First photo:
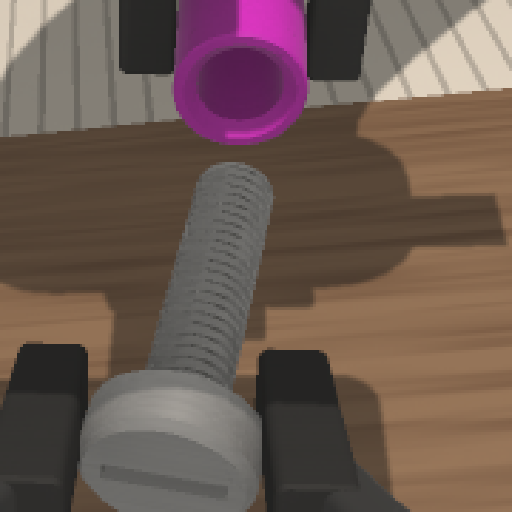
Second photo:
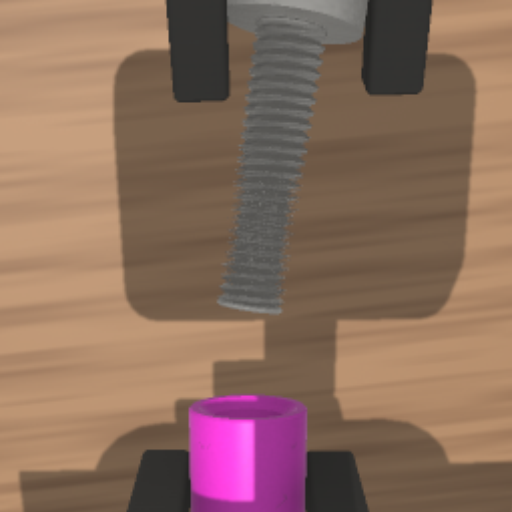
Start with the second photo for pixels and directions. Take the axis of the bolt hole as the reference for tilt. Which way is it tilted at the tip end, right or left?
left
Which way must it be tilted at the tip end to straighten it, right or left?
right
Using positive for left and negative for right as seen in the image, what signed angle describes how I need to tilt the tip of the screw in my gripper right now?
-8°
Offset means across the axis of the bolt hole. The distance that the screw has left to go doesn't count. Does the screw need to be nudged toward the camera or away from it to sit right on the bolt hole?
Toward it
